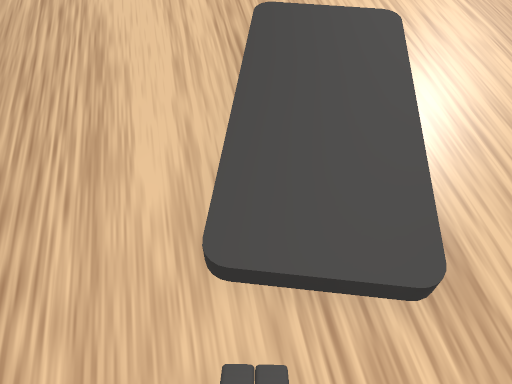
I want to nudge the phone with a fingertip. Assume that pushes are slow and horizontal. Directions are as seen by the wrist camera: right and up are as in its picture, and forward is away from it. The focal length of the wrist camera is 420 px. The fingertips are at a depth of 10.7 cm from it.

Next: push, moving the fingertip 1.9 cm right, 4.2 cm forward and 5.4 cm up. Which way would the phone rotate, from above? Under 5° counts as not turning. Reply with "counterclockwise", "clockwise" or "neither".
neither
